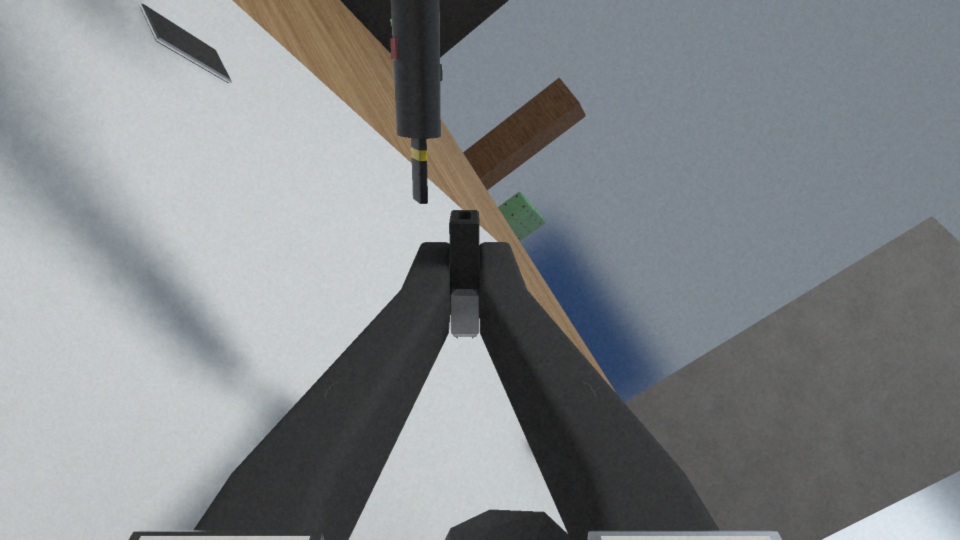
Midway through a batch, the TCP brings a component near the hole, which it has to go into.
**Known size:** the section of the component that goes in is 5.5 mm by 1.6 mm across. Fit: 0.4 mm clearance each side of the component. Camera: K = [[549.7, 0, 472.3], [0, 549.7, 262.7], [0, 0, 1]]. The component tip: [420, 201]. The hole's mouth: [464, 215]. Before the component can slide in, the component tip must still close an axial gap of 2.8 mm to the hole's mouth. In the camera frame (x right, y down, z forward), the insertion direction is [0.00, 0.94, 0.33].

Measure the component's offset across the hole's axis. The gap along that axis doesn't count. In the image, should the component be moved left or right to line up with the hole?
Right

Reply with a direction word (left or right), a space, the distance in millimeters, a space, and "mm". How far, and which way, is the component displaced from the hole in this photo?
left 8.3 mm

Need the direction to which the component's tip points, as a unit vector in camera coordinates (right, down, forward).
[0.00, 0.94, 0.33]

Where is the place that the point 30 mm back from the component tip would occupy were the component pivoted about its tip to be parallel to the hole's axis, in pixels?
[414, 28]

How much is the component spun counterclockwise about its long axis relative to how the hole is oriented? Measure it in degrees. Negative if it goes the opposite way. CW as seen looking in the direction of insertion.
21

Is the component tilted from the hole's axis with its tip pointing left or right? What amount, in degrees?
0°

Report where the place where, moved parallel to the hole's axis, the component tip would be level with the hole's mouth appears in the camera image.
[420, 215]

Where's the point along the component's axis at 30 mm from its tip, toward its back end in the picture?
[415, 28]

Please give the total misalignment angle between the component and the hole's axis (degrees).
0°
